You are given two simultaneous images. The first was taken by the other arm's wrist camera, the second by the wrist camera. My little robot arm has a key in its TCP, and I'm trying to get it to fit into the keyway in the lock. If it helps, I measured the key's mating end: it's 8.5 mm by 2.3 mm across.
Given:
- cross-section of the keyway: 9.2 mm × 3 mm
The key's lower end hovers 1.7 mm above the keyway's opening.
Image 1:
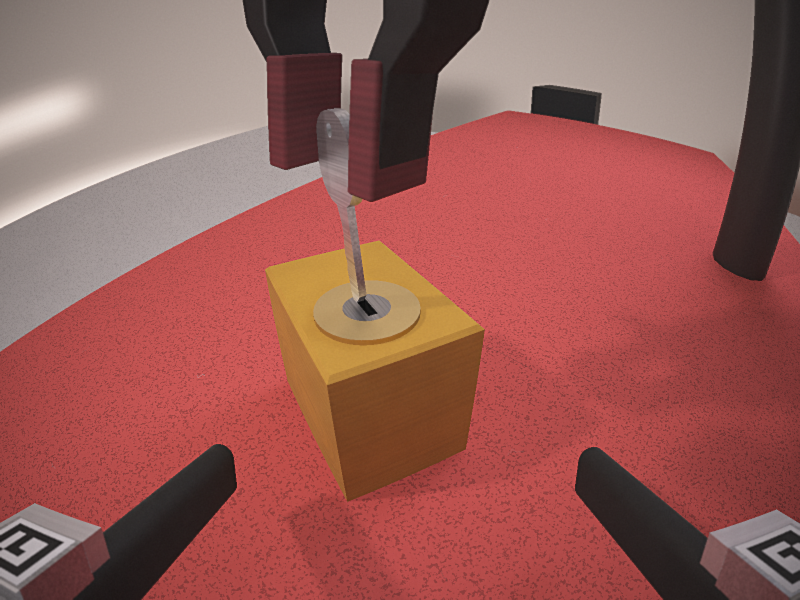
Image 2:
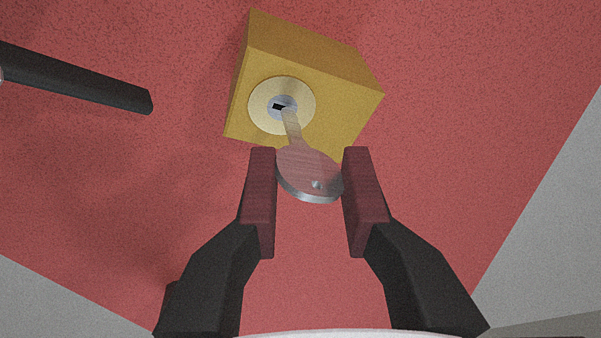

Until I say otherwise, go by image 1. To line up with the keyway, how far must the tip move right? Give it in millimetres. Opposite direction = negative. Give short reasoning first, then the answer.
Tip at (358, 299), keyway at (366, 307)
Gap along the axis ≈ 1.7 mm
Pushed straight in, it lands at (358, 304)
Its miss has a component of 7.5 px left
Scale that way ≈ 3.35 px/mm
Offset = 7.5 / 3.35 = 2.2 mm
Answer: 2.2

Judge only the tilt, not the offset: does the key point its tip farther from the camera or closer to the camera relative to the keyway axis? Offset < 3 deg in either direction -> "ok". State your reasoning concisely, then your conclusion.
If it were straight, the key would be seen about 58° from end-on
It's seen about 62° from end-on
Its rear end leans 62 - 58 = 4° farther from the camera, so its tip points closer to the camera
Answer: closer

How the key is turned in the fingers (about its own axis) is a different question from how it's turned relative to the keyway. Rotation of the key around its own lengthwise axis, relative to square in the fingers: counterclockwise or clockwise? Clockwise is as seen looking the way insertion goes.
clockwise

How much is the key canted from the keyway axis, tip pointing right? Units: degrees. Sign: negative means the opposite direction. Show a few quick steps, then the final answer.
Tip at (358, 299)
50 mm back along its center line: (335, 129)
If it were straight, that would be at (349, 129)
The difference has a component of 15.2 px left
At about 3.96 px/mm, that's 15.2 / 3.96 = 3.8 mm
Its rear end leans asin(3.8 / 50) = 4° that way, so its tip points right
Answer: 4
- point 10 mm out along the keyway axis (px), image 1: (365, 277)
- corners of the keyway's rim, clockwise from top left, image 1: (355, 301), (364, 298), (378, 313), (368, 316)
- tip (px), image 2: (288, 109)
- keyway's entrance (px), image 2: (282, 108)
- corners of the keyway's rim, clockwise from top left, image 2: (274, 102), (292, 108), (290, 113), (271, 108)
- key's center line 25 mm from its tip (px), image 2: (299, 142)
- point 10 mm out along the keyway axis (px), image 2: (283, 120)
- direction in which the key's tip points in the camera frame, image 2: [-0.21, -0.66, 0.72]
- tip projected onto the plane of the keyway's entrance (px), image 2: (288, 107)

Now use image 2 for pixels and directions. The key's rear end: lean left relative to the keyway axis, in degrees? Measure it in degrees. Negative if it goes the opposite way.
-6

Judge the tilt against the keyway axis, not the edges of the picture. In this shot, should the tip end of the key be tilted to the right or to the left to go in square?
It should be tilted to the right.
